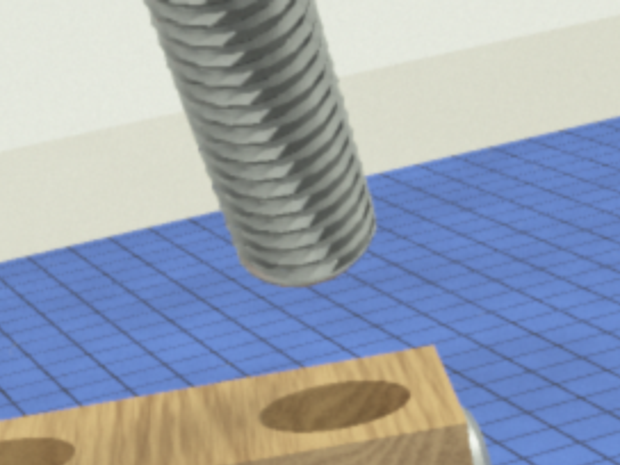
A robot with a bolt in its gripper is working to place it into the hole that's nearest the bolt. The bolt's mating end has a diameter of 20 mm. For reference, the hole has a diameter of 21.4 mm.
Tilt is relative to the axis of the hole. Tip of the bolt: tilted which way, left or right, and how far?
6° to the right
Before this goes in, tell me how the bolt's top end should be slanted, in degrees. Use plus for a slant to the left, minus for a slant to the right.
-6°
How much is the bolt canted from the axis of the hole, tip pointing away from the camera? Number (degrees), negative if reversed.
32
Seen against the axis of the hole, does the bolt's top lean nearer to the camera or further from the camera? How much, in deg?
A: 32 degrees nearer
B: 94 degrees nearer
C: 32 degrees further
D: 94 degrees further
A
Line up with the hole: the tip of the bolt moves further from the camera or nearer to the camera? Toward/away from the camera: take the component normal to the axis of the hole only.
nearer
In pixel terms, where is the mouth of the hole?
(334, 405)
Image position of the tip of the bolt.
(307, 236)
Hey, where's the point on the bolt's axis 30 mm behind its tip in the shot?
(253, 70)
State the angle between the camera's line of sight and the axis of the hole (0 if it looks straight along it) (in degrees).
72 degrees
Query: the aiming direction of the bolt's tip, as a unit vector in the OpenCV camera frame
[0.18, 0.52, 0.83]
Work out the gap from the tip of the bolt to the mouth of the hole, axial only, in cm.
2.33 cm
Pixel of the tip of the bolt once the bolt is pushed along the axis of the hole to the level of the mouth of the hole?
(334, 399)
